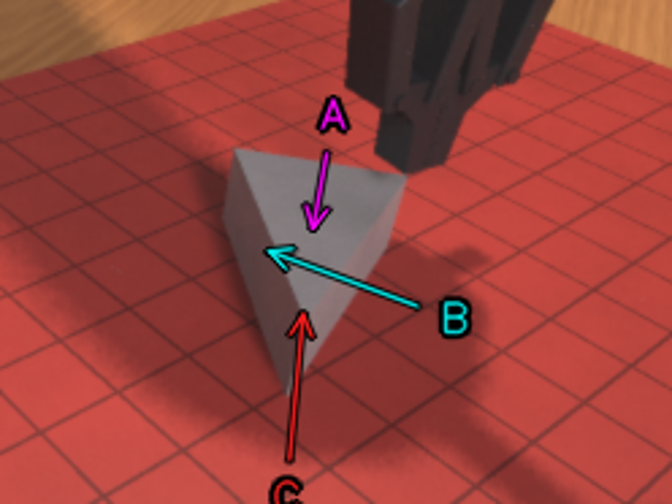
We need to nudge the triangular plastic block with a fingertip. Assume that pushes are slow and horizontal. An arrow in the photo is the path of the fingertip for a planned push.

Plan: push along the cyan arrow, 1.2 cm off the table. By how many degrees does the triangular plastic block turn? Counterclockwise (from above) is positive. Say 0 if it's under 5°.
-30
